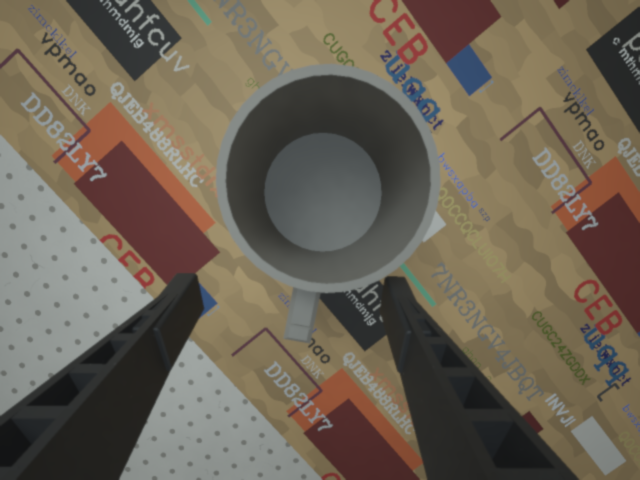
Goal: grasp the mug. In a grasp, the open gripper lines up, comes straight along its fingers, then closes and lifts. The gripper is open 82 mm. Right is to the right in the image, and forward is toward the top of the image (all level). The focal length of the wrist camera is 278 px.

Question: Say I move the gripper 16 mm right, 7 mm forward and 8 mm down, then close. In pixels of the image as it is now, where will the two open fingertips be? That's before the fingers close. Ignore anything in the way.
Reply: (241, 273) and (410, 275)

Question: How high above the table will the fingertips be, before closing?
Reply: 50 mm

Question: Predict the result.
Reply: It's held firmly, and lifts cleanly.
